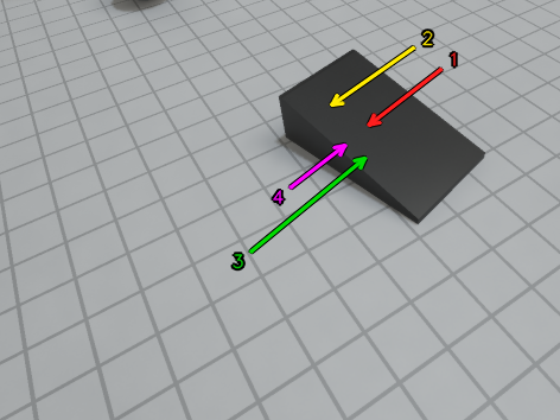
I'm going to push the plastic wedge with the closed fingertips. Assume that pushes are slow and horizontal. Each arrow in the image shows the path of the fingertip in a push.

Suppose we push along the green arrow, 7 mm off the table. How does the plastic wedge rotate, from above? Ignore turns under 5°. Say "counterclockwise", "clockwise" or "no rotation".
counterclockwise
